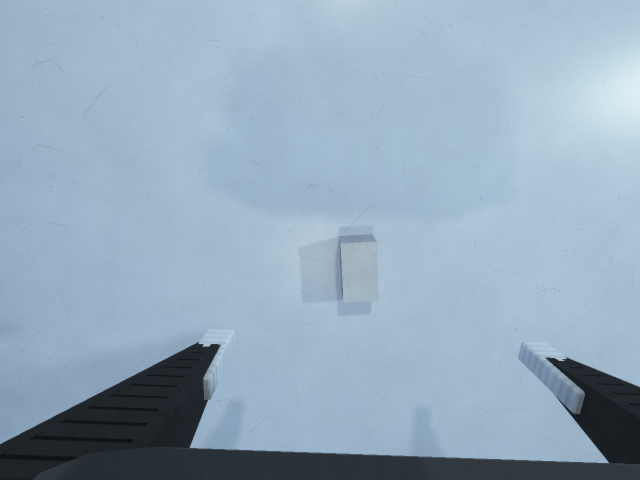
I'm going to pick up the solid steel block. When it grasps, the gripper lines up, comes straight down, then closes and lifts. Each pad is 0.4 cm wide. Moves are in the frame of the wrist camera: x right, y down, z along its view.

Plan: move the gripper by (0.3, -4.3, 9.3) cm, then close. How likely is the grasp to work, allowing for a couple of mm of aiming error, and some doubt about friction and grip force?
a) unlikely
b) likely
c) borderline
c

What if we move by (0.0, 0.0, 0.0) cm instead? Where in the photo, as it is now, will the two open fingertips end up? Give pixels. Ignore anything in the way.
(234, 339) and (518, 351)

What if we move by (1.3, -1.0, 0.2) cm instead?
(273, 310) and (552, 321)
